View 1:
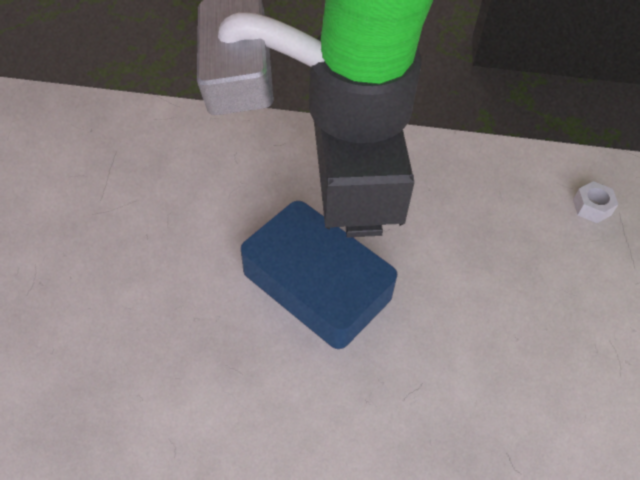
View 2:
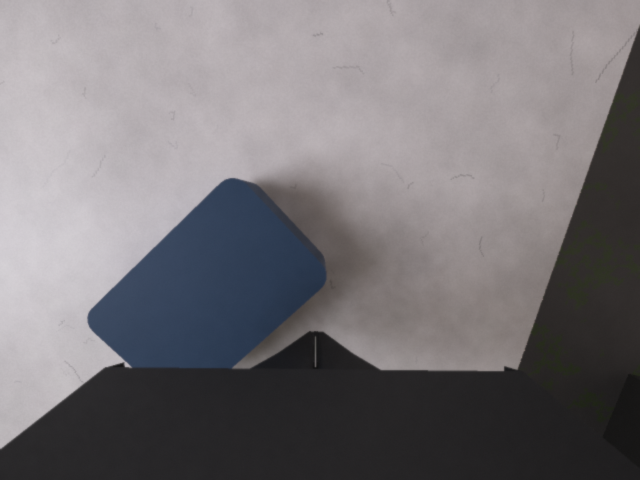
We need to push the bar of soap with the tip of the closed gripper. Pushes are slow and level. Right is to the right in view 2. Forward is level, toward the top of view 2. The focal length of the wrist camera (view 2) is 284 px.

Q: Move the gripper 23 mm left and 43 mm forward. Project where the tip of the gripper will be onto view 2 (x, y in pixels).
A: (263, 255)

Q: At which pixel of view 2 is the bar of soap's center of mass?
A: (217, 288)

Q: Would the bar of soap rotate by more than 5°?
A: Yes
